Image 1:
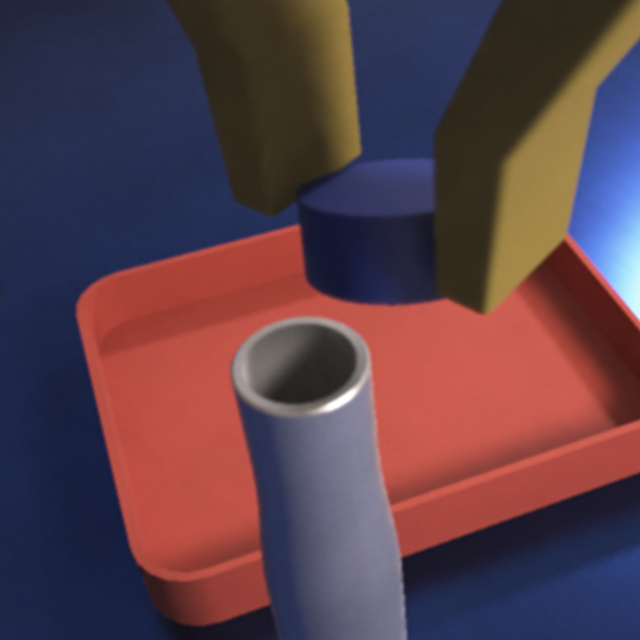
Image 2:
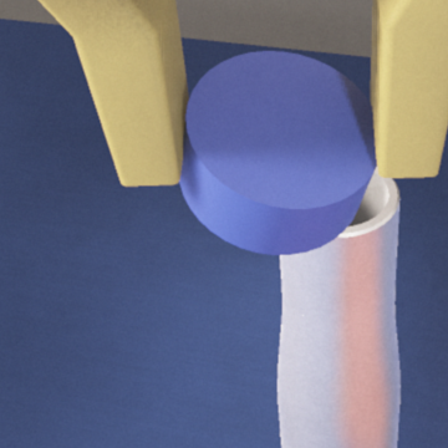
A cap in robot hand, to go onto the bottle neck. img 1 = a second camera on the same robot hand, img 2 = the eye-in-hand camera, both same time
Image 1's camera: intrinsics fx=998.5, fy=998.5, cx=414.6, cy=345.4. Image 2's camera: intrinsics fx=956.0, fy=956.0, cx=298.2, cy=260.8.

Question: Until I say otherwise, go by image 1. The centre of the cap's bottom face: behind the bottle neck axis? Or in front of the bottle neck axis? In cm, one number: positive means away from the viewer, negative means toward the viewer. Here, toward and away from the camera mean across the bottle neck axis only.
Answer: 0.19
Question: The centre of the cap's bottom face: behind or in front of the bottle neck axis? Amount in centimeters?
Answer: 0.19 cm behind
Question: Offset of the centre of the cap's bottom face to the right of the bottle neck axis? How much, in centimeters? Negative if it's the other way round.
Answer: 1.51
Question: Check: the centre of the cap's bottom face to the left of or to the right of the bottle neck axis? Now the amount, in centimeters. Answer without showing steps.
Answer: 1.51 cm right
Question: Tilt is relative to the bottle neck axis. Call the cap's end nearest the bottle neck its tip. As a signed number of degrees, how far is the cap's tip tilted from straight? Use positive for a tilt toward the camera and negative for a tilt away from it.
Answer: +19°
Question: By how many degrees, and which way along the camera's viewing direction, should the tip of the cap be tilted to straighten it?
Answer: 19° away from the camera
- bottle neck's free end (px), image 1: [300, 362]
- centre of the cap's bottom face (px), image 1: [403, 268]
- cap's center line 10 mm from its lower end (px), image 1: [398, 194]
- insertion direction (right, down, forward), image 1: [0.03, 0.72, 0.70]
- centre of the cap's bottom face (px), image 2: [271, 177]
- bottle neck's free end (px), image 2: [338, 193]
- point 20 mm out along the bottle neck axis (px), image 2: [337, 86]
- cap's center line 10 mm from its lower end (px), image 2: [284, 132]
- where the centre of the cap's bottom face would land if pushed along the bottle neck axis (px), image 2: [275, 246]
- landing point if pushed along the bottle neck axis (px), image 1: [407, 341]
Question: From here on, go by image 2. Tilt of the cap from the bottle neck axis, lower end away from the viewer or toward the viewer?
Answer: away
